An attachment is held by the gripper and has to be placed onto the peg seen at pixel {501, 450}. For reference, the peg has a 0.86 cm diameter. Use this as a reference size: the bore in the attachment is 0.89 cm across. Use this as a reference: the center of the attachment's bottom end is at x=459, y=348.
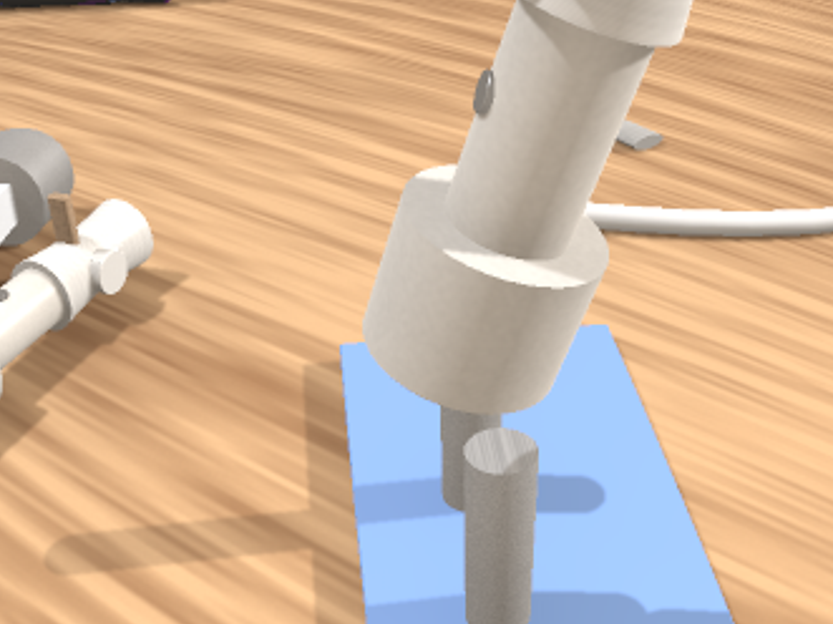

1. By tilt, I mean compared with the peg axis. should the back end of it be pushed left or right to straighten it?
left
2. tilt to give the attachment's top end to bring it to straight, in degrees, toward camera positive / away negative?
-3°
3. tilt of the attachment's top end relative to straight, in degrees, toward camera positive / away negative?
+3°
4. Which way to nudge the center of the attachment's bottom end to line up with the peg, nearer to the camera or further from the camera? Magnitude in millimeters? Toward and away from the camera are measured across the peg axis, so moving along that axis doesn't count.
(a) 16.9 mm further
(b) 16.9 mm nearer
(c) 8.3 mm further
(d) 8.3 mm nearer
c
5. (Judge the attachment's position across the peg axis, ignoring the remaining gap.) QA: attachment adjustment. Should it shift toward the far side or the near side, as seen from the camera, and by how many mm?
Far side, 8.3 mm
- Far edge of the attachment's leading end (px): x=462, y=293
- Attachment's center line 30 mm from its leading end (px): x=563, y=80
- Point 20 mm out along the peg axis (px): x=504, y=301
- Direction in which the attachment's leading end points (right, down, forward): [-0.31, 0.65, 0.70]
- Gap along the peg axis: 19.5 mm
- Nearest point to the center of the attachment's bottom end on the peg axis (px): x=504, y=305
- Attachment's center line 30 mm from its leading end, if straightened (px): x=458, y=57
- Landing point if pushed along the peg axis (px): x=460, y=497
